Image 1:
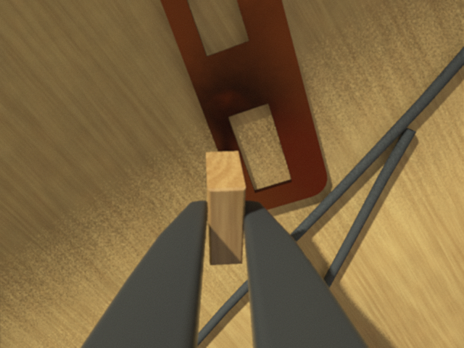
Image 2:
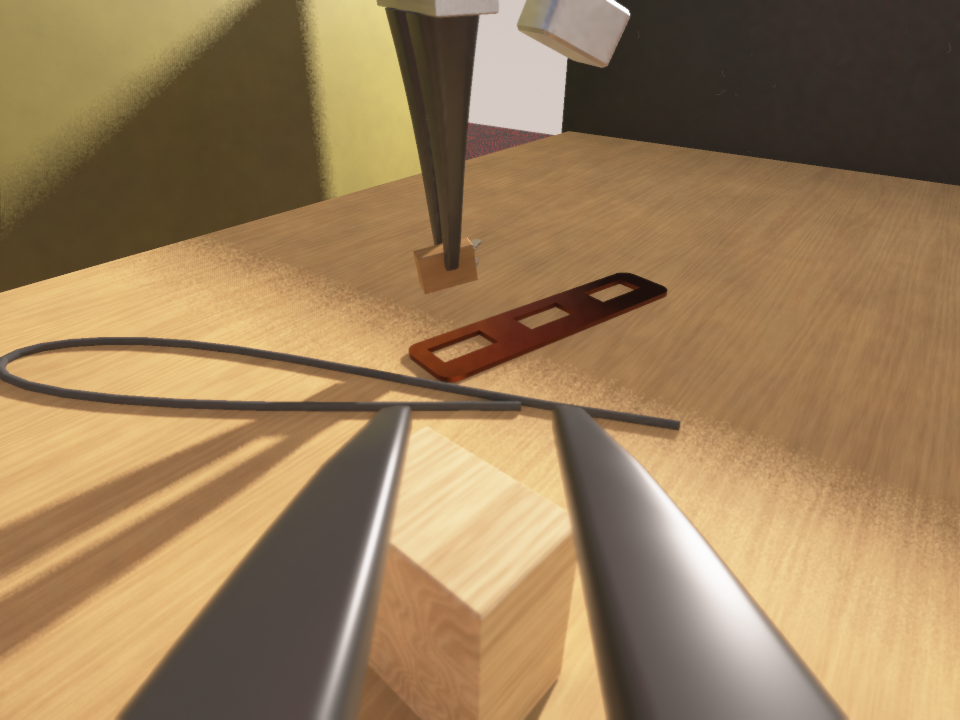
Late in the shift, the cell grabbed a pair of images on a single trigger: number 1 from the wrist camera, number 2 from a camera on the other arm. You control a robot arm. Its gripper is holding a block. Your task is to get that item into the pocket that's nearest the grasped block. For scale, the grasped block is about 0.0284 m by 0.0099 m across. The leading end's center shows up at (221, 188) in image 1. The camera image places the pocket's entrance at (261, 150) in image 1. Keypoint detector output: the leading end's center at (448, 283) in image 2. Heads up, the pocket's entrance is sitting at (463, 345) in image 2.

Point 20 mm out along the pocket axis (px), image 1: (265, 170)
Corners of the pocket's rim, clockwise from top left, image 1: (228, 117), (268, 103), (292, 182), (255, 193)
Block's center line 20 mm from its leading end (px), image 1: (226, 229)
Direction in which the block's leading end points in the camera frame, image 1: [-0.07, -0.54, 0.84]
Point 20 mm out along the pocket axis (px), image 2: (462, 310)
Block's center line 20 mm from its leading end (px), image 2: (443, 248)
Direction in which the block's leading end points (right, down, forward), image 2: [0.11, 0.77, 0.63]
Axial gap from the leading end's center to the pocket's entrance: 29.2 mm
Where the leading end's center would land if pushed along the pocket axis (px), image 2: (449, 333)
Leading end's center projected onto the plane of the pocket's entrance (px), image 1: (224, 157)

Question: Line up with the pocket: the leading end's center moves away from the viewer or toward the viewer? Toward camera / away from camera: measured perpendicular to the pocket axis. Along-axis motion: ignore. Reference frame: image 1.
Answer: Toward

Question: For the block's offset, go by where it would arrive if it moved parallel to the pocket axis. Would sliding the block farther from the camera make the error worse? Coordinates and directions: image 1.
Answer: Yes

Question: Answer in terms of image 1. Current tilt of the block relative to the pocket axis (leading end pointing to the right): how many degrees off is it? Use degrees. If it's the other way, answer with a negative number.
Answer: -4

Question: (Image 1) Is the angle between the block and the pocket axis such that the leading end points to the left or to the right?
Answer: Left

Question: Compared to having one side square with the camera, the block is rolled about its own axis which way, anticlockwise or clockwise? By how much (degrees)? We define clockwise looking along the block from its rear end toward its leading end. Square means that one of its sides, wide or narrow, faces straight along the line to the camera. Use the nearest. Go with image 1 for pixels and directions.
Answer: Clockwise, 5°

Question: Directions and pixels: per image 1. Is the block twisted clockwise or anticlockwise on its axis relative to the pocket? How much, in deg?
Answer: Clockwise, 19°

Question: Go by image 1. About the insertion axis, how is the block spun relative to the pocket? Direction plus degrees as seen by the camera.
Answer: CW 19°

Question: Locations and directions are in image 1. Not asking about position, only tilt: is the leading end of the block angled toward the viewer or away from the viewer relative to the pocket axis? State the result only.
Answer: Toward

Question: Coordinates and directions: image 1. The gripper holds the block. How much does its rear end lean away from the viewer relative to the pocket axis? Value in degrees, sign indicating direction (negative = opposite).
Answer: 10

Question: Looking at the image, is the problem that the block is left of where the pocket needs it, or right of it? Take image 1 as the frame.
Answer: It's left of it.

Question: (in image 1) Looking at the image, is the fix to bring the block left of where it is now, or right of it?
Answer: The fix is to bring it right.
